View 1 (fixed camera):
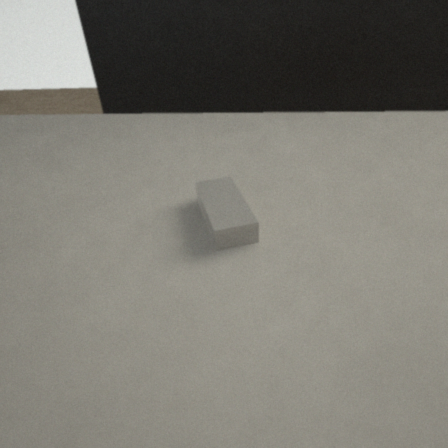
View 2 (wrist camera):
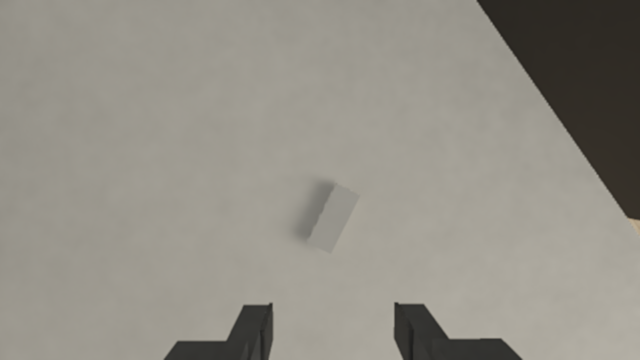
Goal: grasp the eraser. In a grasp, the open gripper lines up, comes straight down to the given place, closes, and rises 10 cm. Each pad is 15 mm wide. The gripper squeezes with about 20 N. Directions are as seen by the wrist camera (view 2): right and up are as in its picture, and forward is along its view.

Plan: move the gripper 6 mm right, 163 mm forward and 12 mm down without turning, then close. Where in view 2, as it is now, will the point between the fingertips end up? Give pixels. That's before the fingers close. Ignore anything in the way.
[332, 252]

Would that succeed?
No
